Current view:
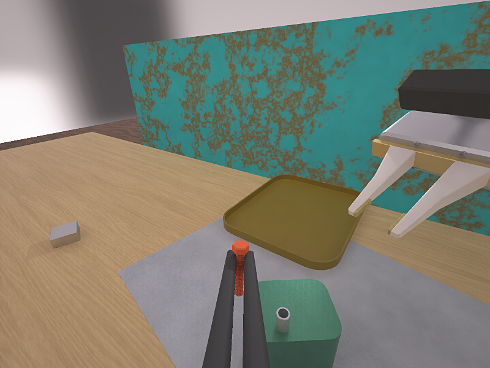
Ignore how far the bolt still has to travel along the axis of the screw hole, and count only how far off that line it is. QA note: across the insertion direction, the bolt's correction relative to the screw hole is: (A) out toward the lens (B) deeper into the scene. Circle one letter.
A
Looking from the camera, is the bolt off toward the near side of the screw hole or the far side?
Far side
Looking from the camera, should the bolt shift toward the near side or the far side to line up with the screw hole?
Near side
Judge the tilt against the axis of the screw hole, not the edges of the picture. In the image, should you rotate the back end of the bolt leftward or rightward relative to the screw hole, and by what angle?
Leftward, 2.8°
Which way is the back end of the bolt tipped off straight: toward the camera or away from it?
The back end is tipped away from the camera.
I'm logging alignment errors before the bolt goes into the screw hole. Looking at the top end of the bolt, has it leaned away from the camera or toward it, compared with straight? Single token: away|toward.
away
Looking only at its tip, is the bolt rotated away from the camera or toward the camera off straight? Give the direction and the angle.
Toward the camera, 6.9°
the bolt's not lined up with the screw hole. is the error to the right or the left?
to the left
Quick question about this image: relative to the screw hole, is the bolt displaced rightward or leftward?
It's displaced leftward.
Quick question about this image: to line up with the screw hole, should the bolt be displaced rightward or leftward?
It should be displaced rightward.
